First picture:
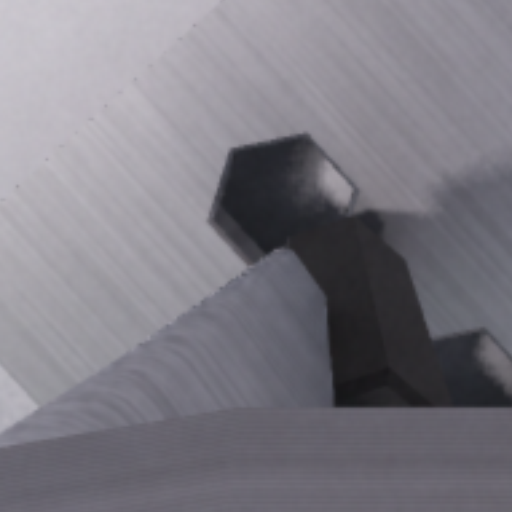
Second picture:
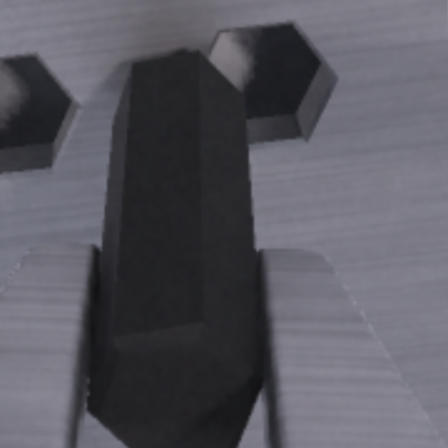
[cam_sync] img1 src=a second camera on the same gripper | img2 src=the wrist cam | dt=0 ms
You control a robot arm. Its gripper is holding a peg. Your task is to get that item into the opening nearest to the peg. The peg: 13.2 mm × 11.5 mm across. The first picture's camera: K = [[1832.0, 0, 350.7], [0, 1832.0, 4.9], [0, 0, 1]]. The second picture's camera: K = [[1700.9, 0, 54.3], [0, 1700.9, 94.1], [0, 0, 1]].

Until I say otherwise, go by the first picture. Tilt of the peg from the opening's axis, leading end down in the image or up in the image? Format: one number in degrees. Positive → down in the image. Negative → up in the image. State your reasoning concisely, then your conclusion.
Leading end at [339, 279]
30 mm back along its center line: [355, 374]
If it were straight, that would be at [322, 375]
The difference has a component of 1.3 px up in the image
At about 12.25 px/mm, that's 1.3 / 12.25 = 0.1 mm
Its rear end leans asin(0.1 / 30) = 0° that way
So: 0

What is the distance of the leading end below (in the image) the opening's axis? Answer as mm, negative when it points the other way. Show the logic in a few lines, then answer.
Leading end at [339, 279], opening at [283, 206]
Gap along the axis ≈ 2.7 mm
Pushed straight in, it lands at [340, 272]
Its miss has a component of 66.1 px down in the image
Scale that way ≈ 10.11 px/mm
Offset = 66.1 / 10.11 = 6.5 mm
So: +6.5

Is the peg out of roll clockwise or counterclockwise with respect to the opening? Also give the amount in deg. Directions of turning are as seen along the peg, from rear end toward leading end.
counterclockwise, 6 degrees

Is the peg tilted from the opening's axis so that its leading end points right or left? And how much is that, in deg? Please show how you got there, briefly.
Leading end at [339, 279]
30 mm back along its center line: [355, 374]
If it were straight, that would be at [322, 375]
The difference has a component of 32.2 px right
At about 12.58 px/mm, that's 32.2 / 12.58 = 2.6 mm
Its rear end leans asin(2.6 / 30) = 5° that way, so its leading end points left
So: left, 5 degrees
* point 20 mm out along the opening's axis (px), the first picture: [266, 255]
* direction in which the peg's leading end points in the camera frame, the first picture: [-0.05, -0.10, 0.99]
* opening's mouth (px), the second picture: [262, 87]
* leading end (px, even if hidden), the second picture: [178, 104]
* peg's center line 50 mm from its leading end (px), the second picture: [174, 399]
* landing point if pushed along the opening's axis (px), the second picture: [177, 95]

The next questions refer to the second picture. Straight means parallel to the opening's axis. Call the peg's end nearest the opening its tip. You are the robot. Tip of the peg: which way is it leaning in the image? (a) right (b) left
a
